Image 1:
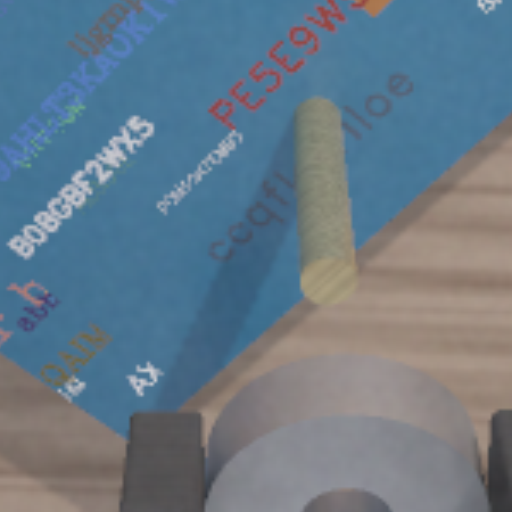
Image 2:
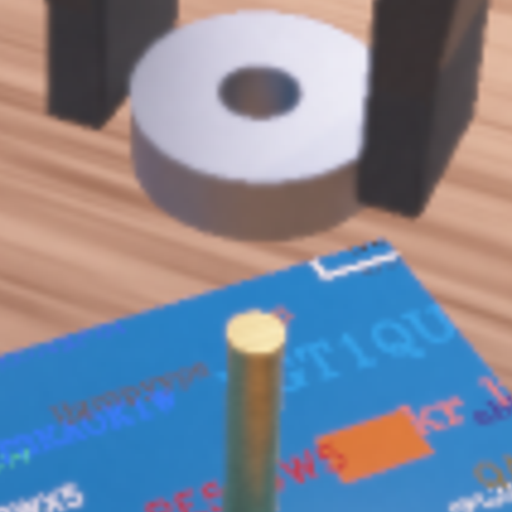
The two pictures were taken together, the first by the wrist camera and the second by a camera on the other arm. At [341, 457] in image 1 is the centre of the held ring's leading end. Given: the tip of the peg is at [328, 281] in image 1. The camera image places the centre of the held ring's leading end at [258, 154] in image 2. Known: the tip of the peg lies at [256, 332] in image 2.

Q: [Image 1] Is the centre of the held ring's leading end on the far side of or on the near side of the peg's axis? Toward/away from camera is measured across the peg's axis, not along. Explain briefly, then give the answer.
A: Image 1: leading end at [341, 457], peg at [328, 281]
Image 2: leading end at [258, 154], peg at [256, 332]
Let g be the gap along the axis, d the offset away from image 1's camera, and s the offset to the right in image 1
s ≈ 0.0 mm
In image 1 it looks 16.2 mm out along the axis: 0.58 g + 0.82 d = 16.2
In image 2 it looks 17.3 mm out along the axis: 0.71 g - 0.68 d - 0.18 s = 17.3
Solving: g = 25.8 mm, d = 1.5 mm
Answer: far side

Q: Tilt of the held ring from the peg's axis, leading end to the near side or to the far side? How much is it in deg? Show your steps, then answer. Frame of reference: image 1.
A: If it were straight, the held ring would be seen about 41° from end-on
It's seen about 44° from end-on
Its tail end leans 44 - 41 = 3° to the far side, so its leading end points to the near side
Answer: near side, 3 degrees
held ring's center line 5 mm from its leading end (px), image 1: [344, 496]
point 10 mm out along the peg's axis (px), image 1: [332, 338]
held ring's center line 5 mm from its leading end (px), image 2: [259, 116]
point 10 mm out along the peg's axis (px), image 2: [258, 263]
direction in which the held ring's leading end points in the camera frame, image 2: [0.05, 0.80, 0.59]
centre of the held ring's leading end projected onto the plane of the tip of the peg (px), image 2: [252, 342]
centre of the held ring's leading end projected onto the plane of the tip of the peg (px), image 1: [329, 293]
